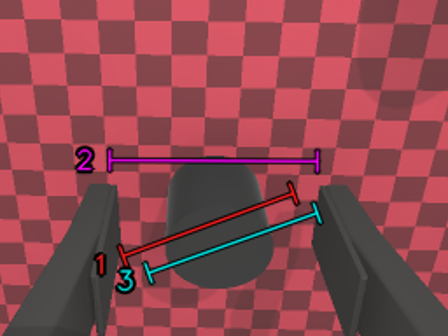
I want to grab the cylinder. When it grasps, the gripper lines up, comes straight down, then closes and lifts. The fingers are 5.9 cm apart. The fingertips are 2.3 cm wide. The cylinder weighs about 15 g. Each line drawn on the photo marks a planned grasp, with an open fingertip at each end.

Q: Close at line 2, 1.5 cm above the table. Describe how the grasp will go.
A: A finger catches its edge, and pushes it aside.
